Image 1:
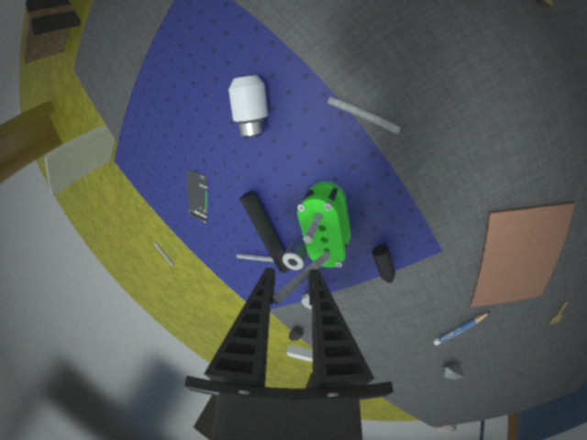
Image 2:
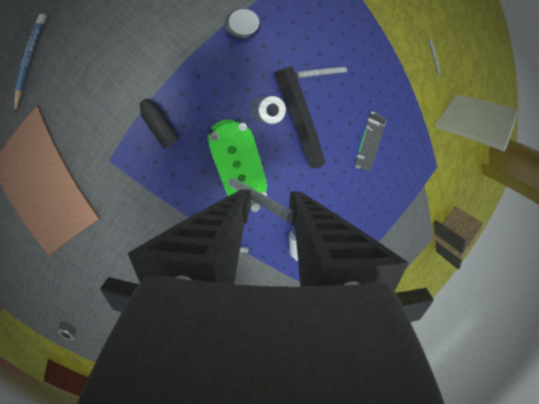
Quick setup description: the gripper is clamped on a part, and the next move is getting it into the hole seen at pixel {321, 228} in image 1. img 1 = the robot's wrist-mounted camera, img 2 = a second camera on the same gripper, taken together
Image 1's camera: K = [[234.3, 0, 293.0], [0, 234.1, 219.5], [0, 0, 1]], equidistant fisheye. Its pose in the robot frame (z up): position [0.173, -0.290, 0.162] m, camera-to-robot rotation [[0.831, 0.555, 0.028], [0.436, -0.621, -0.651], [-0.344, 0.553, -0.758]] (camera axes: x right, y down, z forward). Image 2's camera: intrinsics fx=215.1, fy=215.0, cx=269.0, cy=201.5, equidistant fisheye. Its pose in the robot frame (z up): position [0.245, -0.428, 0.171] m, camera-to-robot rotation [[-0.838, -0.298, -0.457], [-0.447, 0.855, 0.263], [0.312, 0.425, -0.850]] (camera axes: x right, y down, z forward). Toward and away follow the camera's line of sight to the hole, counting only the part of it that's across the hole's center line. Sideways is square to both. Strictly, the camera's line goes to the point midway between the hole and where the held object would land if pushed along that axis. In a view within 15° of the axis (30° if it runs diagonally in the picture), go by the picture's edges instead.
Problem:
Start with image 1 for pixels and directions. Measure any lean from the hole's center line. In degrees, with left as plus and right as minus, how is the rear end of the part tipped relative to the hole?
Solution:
+21.2°
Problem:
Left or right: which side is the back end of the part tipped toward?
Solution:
Left
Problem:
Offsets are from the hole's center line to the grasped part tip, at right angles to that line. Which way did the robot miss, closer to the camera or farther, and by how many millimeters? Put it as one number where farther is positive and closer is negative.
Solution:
+3.5 mm
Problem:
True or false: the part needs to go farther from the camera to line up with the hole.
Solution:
False
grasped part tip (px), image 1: x=327, y=255
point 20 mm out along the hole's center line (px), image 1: x=314, y=245
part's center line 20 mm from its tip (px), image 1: x=308, y=271
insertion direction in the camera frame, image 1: [0.34, -0.55, 0.76]
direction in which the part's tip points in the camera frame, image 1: [0.66, -0.42, 0.62]
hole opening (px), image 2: x=241, y=178
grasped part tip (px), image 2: x=232, y=182
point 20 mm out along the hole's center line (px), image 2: x=247, y=188
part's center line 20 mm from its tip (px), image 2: x=251, y=193
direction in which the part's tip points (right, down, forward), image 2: [-0.64, -0.37, 0.68]
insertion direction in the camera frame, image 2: [-0.31, -0.42, 0.85]
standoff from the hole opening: 19.9 mm
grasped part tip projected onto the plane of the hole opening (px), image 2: x=227, y=172
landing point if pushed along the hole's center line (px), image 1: x=333, y=236
